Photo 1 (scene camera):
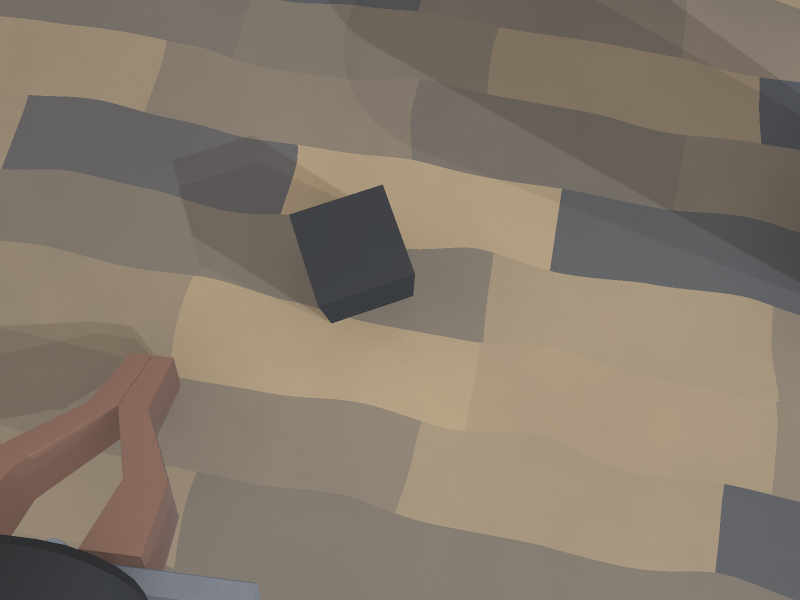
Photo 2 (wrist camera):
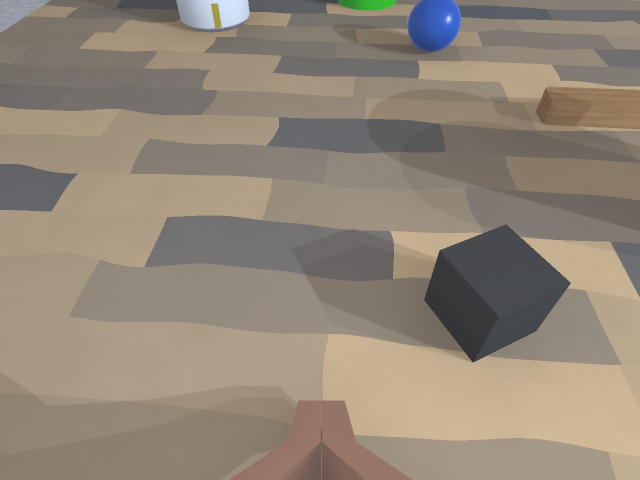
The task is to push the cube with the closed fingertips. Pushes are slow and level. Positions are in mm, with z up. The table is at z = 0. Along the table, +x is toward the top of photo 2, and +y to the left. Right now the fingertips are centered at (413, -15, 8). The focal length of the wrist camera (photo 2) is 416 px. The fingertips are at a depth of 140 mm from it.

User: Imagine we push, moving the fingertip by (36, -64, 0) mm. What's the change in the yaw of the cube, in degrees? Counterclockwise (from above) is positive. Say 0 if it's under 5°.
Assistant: 25

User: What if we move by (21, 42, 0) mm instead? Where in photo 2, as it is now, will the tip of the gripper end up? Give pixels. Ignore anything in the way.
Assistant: (206, 362)

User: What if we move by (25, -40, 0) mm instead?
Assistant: (426, 352)

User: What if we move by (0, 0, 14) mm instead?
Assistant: (322, 403)

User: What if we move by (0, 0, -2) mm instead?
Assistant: (321, 422)

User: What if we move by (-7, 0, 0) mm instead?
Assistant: (321, 442)
